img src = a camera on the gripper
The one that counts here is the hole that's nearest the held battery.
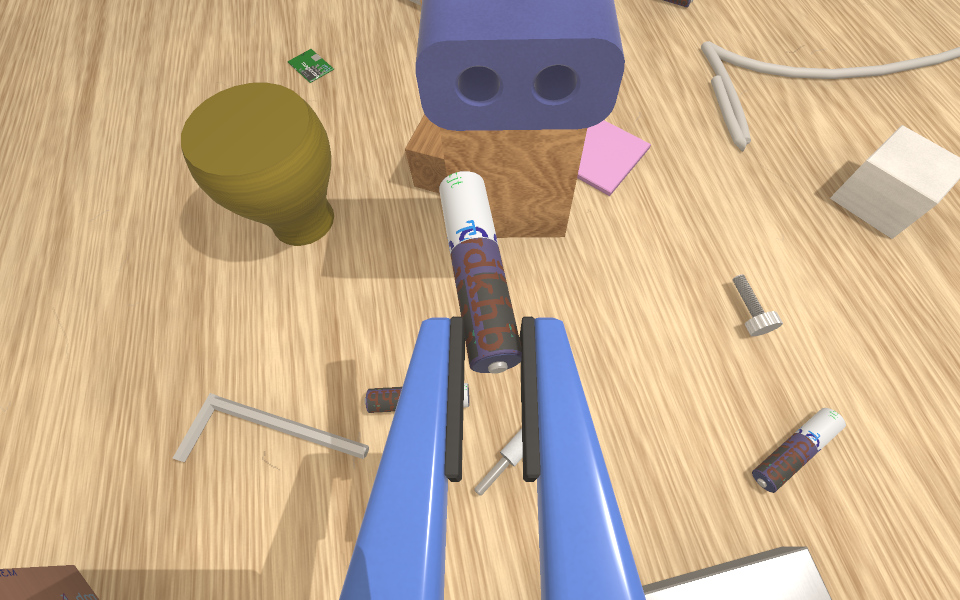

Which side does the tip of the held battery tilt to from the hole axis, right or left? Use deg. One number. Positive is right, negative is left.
-10
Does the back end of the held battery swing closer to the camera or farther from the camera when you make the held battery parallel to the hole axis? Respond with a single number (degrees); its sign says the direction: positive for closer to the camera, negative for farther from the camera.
-1
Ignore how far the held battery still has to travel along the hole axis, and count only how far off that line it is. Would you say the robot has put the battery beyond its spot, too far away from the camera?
No
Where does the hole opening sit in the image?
(478, 86)
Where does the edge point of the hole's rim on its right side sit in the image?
(499, 87)
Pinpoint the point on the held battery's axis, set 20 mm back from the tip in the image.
(476, 258)
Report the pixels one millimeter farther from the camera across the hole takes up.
3.0
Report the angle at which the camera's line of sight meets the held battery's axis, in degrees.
50
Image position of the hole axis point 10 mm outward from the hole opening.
(478, 113)
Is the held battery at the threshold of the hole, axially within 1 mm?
no
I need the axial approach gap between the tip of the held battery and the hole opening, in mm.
39.2
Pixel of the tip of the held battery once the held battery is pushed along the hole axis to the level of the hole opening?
(465, 69)
